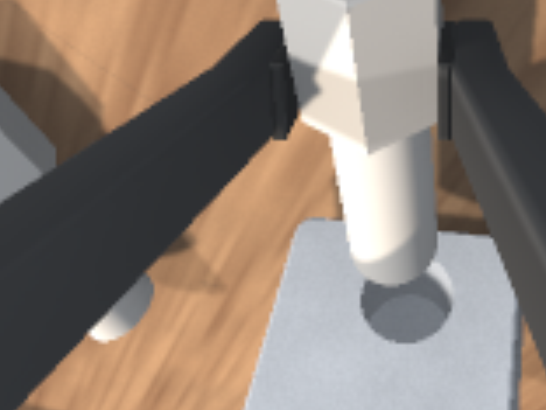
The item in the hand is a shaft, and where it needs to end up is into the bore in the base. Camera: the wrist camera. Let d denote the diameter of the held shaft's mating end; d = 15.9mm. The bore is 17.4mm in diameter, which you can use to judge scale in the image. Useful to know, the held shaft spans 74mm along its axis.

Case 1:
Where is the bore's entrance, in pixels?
(407,296)
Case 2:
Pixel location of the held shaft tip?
(394,242)
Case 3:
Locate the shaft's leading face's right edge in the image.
(437,238)
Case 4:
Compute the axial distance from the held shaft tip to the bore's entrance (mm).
12.5 mm
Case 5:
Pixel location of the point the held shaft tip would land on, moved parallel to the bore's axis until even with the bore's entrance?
(395,278)
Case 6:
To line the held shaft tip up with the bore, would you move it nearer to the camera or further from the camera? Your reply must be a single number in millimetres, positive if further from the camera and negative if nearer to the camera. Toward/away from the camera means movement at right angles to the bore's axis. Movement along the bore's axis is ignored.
-3.6
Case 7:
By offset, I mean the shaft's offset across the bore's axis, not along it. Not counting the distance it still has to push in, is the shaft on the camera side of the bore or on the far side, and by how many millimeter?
On the far side, 3.6 mm.
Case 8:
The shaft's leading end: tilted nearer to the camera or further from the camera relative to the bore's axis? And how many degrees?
Further, 1°
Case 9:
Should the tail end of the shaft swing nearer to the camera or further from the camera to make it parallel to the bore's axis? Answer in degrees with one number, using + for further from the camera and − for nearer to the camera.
1
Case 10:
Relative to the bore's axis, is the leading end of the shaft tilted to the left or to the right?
Right
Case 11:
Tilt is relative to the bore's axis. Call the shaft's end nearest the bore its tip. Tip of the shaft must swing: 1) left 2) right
1
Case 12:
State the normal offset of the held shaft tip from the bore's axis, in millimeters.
4.2 mm
